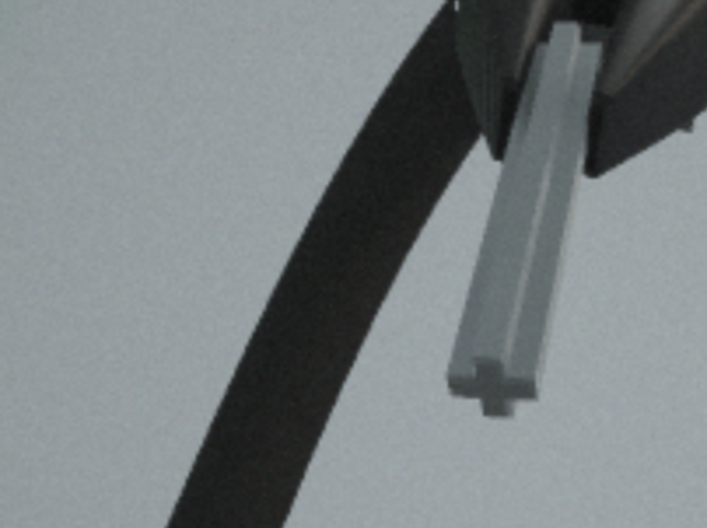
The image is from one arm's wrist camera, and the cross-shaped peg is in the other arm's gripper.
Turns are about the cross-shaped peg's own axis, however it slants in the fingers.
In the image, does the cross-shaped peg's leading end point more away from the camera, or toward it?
toward

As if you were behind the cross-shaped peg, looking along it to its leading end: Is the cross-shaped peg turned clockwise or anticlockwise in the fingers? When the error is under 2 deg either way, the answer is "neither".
clockwise

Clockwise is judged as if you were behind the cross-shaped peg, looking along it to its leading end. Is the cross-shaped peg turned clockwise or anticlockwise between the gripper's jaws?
clockwise

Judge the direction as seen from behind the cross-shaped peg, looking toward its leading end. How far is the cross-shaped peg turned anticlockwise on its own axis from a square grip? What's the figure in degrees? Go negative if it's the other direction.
-11

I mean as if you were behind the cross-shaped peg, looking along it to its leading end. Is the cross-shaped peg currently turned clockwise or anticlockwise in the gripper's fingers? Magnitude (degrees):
11 deg clockwise
